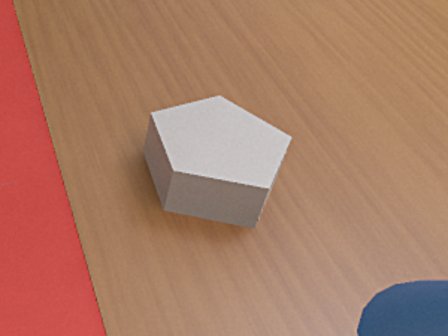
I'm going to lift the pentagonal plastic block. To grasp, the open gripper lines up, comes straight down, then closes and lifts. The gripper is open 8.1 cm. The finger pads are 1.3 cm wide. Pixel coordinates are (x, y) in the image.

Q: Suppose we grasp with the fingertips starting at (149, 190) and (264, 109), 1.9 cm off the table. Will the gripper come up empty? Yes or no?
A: No
